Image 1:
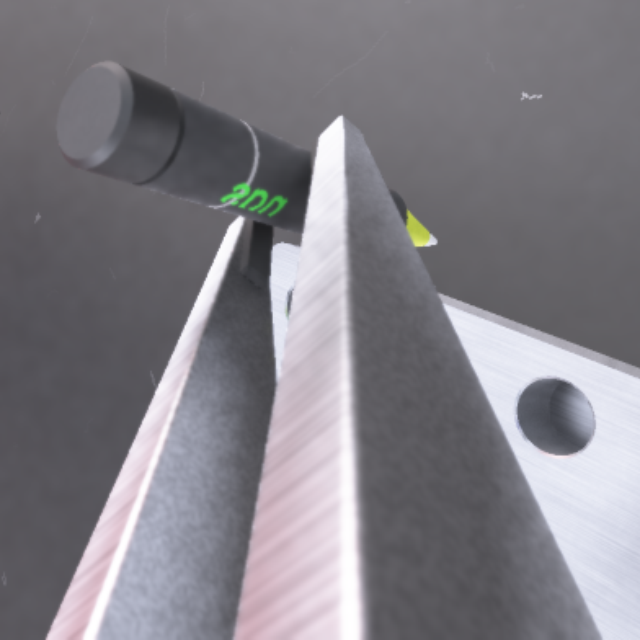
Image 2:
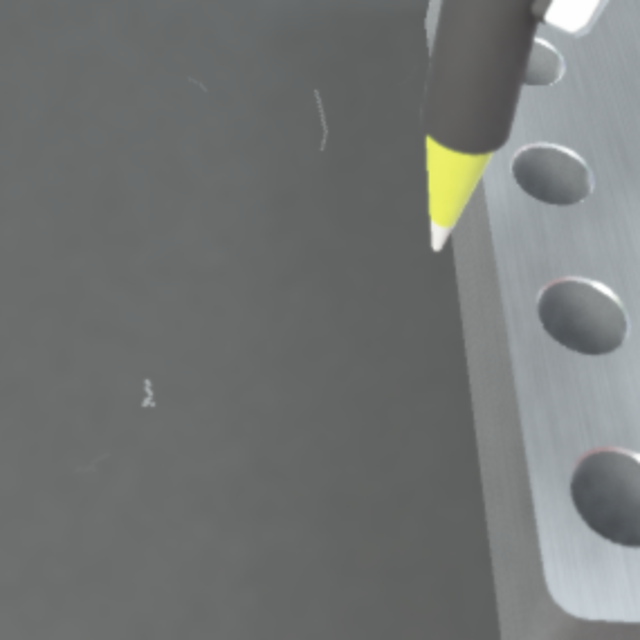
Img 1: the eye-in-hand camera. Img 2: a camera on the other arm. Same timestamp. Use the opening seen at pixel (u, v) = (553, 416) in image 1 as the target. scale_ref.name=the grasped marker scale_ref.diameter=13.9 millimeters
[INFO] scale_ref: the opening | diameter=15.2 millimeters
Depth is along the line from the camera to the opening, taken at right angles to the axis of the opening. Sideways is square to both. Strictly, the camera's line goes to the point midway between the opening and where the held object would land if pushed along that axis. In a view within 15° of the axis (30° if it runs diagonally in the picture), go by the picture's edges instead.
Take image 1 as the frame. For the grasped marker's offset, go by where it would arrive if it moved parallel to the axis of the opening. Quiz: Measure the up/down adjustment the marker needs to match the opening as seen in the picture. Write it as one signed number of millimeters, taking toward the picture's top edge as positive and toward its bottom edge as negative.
-33.3 mm

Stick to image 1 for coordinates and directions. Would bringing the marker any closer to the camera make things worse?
No
